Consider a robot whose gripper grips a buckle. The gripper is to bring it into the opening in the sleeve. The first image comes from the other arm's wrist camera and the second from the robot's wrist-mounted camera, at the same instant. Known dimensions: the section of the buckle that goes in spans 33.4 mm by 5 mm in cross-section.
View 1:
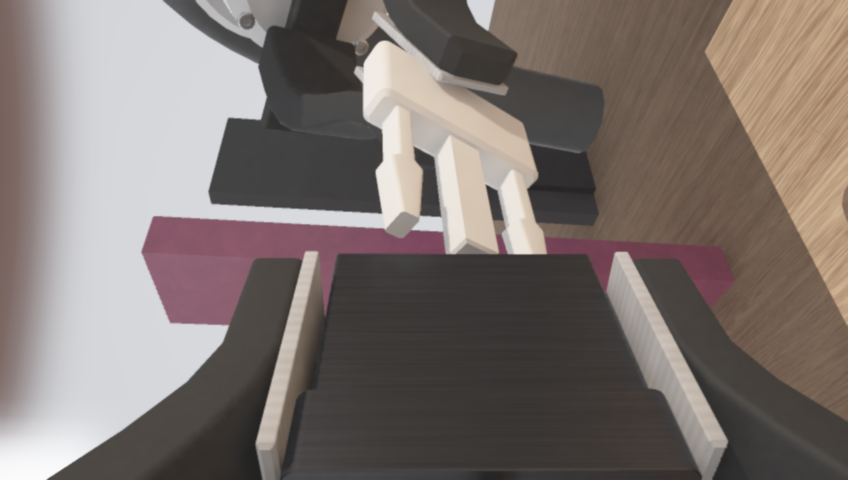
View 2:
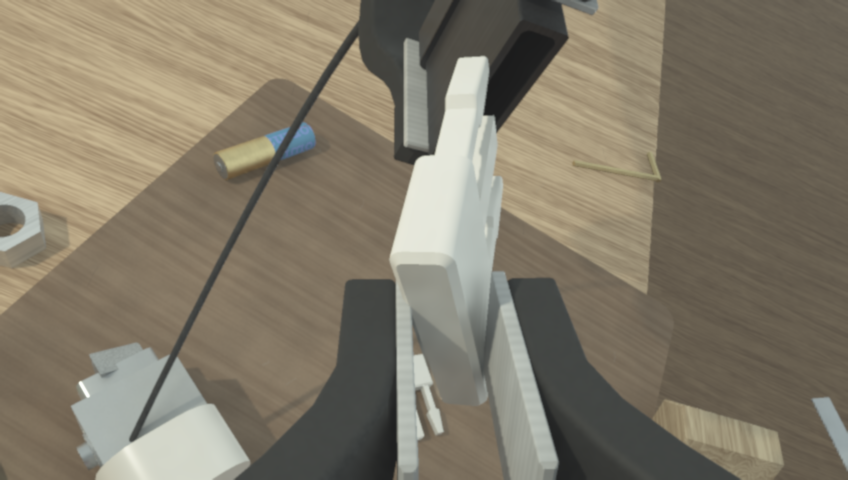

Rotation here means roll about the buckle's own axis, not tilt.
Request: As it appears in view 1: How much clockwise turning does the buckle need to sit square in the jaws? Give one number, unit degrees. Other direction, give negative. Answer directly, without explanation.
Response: -13
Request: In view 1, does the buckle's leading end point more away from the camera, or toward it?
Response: toward
